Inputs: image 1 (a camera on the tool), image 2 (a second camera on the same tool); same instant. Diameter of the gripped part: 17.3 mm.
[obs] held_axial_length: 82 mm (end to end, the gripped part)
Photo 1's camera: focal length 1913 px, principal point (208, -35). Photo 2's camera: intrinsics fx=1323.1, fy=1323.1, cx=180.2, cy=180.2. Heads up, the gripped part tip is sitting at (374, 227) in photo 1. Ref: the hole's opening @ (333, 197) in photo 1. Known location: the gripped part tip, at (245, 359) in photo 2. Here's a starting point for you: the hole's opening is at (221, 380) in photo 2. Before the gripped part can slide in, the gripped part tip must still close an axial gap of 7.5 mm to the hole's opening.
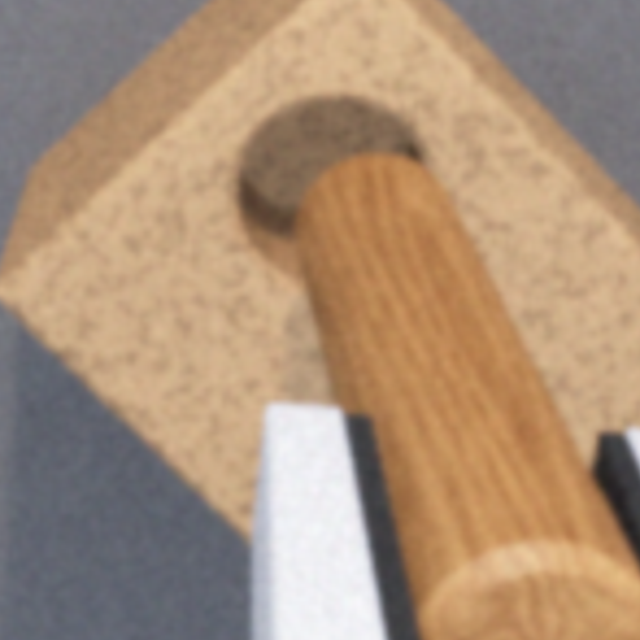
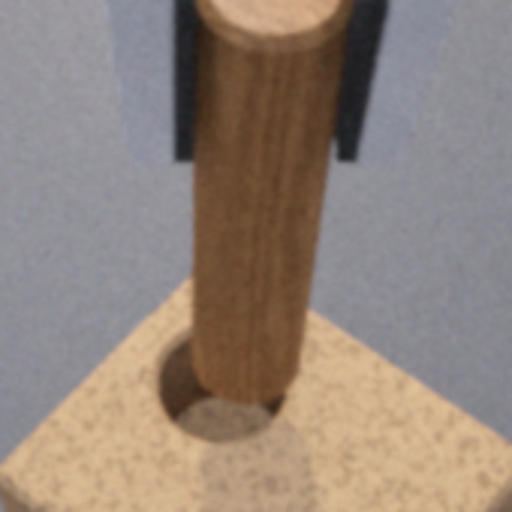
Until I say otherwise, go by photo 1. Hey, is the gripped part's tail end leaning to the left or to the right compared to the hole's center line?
right
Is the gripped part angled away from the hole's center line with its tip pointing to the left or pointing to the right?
left
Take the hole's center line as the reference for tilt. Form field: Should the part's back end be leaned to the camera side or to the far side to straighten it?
The back end should be leaned 2° to the camera side.
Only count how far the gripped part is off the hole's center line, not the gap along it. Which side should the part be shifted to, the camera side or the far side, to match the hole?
The camera side, 2 mm.
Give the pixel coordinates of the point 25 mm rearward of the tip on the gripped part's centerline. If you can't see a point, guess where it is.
(409, 321)
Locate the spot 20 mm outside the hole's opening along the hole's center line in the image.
(345, 259)
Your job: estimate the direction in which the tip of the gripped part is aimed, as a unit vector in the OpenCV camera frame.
[-0.05, -0.22, 0.98]
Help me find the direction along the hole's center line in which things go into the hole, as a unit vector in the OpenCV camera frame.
[0.00, -0.19, 0.98]
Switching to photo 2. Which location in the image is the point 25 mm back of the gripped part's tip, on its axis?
(252, 272)
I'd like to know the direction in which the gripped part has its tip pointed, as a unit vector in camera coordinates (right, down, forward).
[0.00, 0.60, 0.80]
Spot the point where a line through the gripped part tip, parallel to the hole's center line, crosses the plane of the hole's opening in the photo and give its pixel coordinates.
(246, 383)
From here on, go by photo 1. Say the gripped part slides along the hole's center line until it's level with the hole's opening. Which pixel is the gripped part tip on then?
(368, 205)
